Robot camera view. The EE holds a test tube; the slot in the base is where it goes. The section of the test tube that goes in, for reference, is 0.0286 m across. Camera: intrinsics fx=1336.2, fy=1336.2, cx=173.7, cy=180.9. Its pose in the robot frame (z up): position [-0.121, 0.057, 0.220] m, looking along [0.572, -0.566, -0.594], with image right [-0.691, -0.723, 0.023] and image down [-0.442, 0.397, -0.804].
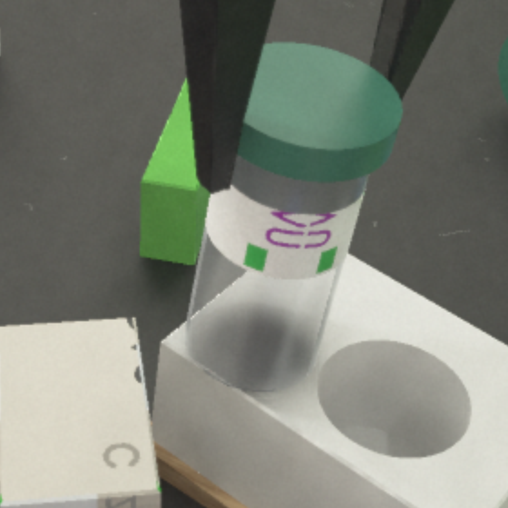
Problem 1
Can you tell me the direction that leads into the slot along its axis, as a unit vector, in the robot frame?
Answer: [0.08, 0.01, -1.00]
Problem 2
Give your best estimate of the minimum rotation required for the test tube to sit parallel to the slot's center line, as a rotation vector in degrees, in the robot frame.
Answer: [-3, 1, 0]
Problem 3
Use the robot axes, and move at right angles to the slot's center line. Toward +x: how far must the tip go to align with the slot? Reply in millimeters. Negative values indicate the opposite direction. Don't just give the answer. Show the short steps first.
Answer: Move to the right ≈ 31.5 mm, along [-0.84, -0.53, -0.07]
Move away from the viewer ≈ -3.5 mm, along [0.53, -0.85, 0.03]
x: 31.5 × -0.84 + -3.5 × 0.53 = -28.3 mm
Answer: -28.3
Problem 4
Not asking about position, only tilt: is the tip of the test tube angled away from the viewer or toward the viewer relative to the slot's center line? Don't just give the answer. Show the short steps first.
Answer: Tip at [250, 345]
50 mm back along its center line: [294, 158]
If it were straight, that would be at [283, 162]
The difference has a component of 6.8 px away from the viewer
At about 3.25 px/mm, that's 6.8 / 3.25 = 2.1 mm
Its tail end leans asin(2.1 / 50) = 2° that way, so its tip points toward the viewer
Answer: Toward
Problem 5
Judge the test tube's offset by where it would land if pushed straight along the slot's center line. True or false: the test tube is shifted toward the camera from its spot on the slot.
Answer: False
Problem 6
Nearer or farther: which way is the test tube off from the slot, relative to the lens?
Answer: Farther
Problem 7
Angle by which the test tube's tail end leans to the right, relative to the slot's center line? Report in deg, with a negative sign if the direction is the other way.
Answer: 2
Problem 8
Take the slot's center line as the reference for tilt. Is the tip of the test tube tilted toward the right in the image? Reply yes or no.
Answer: no
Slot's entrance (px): [394, 396]
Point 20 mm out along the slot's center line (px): [413, 329]
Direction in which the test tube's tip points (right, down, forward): [-0.13, 0.78, 0.61]
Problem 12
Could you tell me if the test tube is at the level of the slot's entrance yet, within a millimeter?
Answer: Yes
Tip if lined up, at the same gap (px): [394, 393]
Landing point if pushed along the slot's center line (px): [249, 348]
